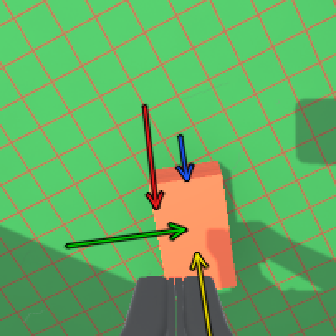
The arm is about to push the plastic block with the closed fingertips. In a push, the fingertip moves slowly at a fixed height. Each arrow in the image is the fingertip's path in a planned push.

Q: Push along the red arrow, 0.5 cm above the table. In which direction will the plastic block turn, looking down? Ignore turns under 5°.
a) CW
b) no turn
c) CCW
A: c
